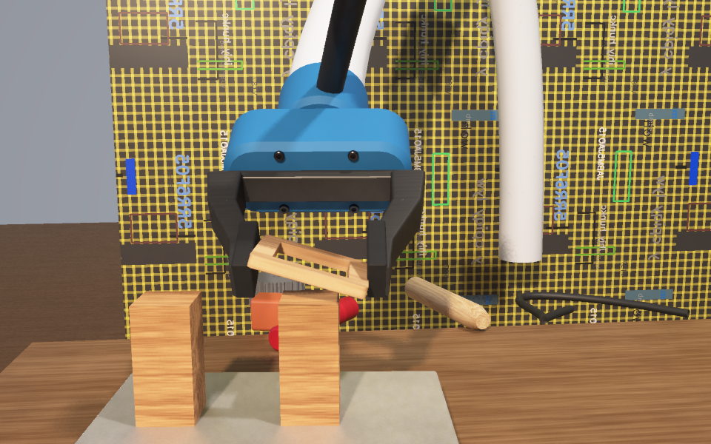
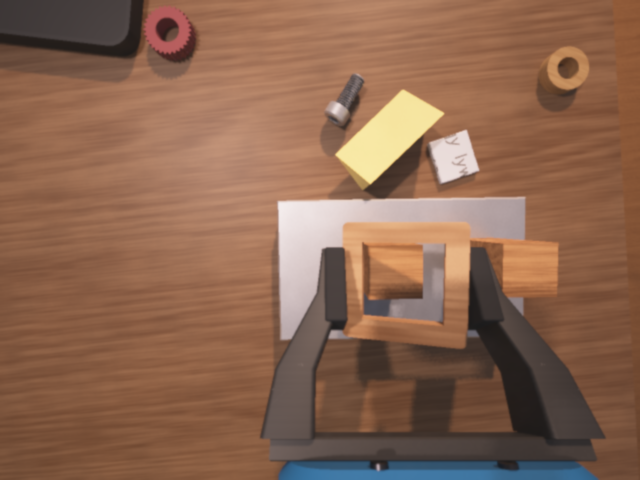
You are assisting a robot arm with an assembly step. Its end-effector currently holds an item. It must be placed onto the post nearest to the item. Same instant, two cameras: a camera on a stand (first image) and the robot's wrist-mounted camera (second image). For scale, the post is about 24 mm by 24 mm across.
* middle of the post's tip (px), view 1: (309, 297)
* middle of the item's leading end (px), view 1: (310, 270)
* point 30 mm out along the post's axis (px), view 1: (308, 226)
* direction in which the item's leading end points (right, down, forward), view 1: [-0.28, 0.95, 0.15]
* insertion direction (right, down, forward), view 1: [0.01, 0.99, 0.16]
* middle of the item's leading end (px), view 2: (402, 280)
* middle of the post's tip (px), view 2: (395, 272)
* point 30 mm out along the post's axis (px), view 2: (417, 286)
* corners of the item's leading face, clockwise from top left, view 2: (344, 222), (468, 221), (464, 344), (344, 331)
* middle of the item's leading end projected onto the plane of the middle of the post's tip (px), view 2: (395, 275)
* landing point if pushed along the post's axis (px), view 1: (310, 296)

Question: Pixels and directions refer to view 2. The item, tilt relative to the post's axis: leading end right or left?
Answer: right

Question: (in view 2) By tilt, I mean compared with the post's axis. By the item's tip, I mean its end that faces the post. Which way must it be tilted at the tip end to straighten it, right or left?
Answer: left

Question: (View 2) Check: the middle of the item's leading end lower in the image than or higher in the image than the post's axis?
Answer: lower

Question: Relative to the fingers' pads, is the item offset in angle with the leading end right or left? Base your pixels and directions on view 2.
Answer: right
